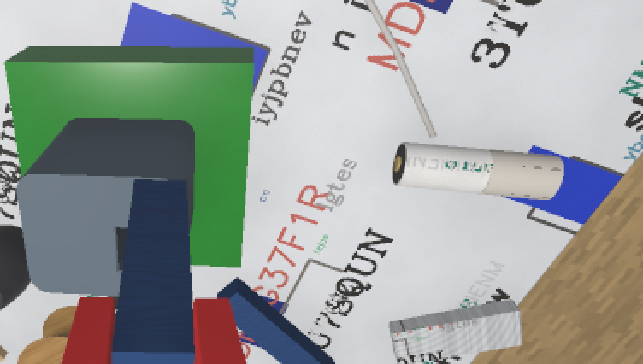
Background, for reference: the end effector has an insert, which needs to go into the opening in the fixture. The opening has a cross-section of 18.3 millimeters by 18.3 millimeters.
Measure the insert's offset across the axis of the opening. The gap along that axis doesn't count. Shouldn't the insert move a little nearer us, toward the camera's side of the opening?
No
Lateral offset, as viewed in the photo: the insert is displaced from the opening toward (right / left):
Right
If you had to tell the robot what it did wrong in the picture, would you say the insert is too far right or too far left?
I'd say it's too far right.
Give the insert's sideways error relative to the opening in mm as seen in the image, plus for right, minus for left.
+1.6 mm
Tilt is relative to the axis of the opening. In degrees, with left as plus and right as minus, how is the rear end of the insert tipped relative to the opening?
-6°
